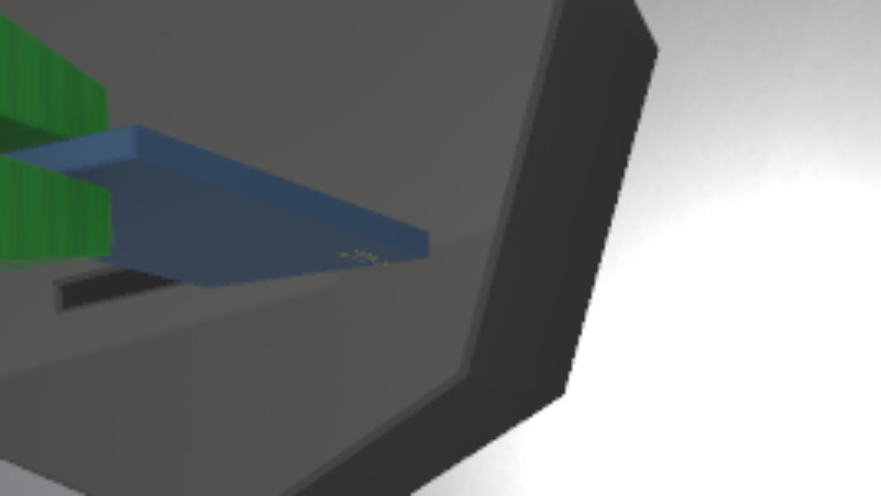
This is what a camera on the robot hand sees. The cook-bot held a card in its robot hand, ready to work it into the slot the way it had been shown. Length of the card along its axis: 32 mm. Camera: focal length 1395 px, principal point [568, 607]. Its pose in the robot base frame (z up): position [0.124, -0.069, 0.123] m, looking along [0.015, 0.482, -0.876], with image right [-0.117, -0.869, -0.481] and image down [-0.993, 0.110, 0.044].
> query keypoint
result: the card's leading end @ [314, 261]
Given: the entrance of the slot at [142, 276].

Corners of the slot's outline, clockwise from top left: [56, 284], [233, 241], [235, 267], [58, 308]
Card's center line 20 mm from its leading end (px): [138, 209]
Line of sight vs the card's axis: 41°
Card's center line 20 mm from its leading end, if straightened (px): [138, 214]
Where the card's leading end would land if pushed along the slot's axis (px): [376, 278]
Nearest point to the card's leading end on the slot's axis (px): [73, 261]
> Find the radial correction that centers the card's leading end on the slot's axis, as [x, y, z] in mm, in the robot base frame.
[6.7, 28.5, 0.0]
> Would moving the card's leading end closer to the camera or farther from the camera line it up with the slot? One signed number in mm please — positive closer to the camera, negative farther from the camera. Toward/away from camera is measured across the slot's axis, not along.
-28.9
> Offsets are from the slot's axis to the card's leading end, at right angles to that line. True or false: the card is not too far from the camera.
True
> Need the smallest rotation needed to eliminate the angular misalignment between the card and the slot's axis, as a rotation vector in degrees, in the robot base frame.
[0, -1, 0]
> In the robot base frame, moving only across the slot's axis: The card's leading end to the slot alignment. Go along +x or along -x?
+x
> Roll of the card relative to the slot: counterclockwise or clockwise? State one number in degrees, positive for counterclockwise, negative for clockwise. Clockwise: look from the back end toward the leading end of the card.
-4
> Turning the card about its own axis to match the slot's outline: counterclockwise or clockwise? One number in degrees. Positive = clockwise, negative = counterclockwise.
-4
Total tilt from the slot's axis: 1°
